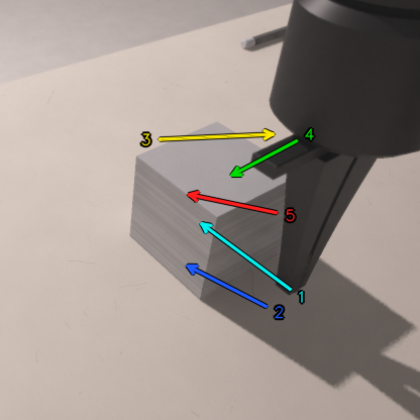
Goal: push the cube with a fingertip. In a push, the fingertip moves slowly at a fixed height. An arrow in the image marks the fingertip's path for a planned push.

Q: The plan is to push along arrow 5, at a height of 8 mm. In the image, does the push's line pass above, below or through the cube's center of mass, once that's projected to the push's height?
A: Above it

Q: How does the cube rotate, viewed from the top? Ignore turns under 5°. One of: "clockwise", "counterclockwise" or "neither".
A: counterclockwise
